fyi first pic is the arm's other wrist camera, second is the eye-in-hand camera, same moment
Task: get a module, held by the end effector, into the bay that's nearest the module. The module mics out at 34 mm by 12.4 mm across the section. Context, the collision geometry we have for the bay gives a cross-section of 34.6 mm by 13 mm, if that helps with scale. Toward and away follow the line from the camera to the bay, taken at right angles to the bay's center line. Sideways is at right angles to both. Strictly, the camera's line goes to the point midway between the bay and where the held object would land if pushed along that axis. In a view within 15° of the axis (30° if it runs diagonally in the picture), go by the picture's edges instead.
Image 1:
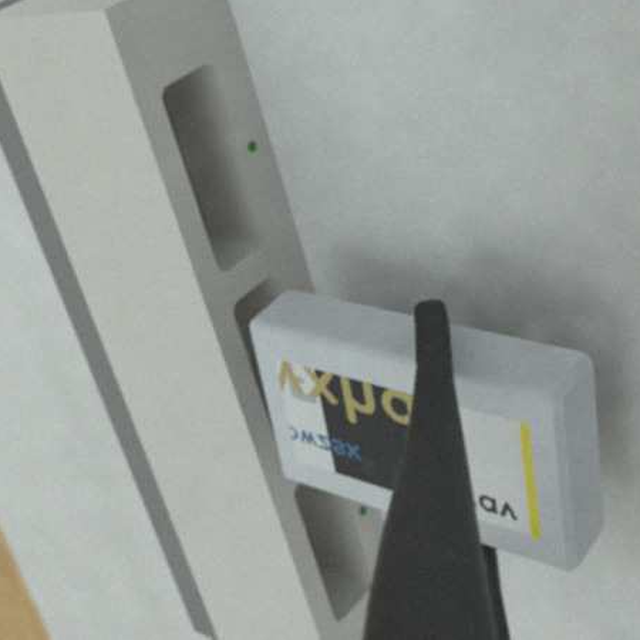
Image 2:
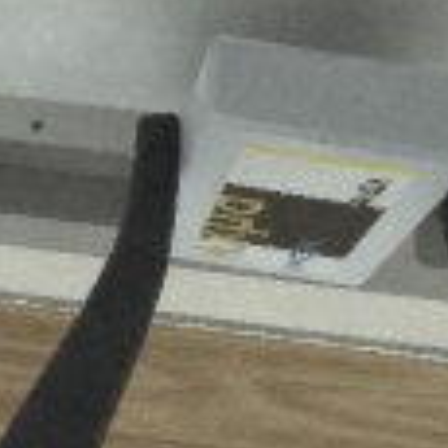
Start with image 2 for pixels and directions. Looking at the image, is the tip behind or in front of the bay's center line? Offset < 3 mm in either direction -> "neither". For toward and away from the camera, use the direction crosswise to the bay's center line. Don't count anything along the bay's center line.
In front

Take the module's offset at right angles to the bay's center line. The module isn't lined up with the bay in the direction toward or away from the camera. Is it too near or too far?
Too near
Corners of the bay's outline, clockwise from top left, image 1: (230, 306), (277, 270), (325, 425), (283, 464)
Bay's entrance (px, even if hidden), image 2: (271, 208)
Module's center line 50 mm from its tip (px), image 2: (333, 115)

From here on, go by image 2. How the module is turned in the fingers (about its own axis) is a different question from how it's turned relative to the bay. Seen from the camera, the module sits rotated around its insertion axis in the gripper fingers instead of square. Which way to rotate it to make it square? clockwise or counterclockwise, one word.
counterclockwise

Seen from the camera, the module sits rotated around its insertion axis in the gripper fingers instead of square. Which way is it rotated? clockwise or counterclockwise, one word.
clockwise
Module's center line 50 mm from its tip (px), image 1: (547, 456)

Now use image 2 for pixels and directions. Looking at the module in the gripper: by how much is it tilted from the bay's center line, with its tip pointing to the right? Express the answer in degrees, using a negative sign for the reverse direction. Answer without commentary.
-5

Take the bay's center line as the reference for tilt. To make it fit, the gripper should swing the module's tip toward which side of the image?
Right
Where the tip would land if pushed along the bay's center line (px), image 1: (253, 377)

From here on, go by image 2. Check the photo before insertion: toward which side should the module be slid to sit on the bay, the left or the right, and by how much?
The right, 1 mm
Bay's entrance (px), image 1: (280, 368)
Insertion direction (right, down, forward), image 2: [0.03, 0.45, 0.89]
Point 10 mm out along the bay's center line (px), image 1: (321, 377)
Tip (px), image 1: (283, 384)
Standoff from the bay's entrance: 7 mm

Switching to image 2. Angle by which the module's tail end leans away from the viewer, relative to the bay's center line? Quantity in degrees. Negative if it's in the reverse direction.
5

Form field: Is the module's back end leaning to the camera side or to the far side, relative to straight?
The back end leans 5° to the far side.
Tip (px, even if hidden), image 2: (258, 234)
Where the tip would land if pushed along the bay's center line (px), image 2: (254, 246)
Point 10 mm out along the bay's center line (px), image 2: (277, 190)
